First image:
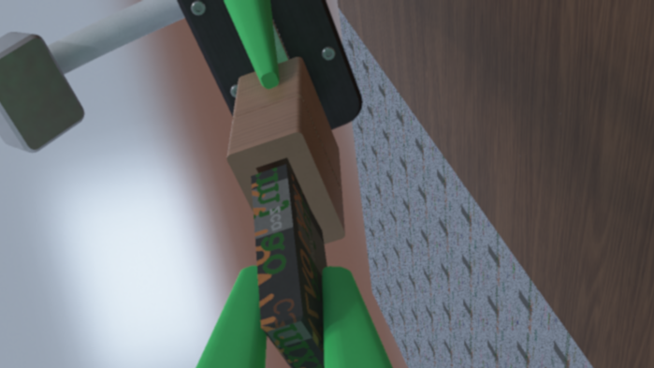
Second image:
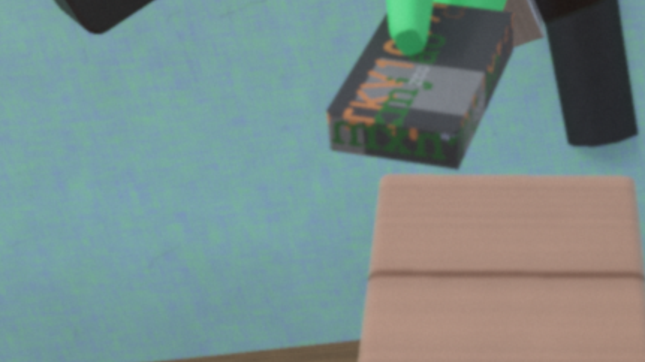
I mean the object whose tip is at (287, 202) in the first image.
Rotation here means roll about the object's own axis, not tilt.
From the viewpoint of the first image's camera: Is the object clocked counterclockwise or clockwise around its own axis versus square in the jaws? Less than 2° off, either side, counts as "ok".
Counterclockwise
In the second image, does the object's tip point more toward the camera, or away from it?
Toward
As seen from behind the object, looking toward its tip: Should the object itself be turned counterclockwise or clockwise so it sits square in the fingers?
Clockwise
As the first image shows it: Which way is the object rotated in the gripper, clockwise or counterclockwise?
Counterclockwise
